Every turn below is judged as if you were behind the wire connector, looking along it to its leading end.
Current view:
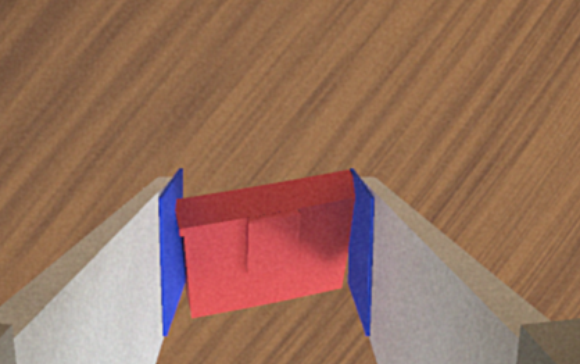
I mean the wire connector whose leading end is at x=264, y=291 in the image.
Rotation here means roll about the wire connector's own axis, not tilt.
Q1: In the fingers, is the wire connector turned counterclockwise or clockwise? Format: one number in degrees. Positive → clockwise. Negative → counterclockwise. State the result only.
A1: -15
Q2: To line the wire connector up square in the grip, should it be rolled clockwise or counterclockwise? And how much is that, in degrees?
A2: 15 degrees clockwise
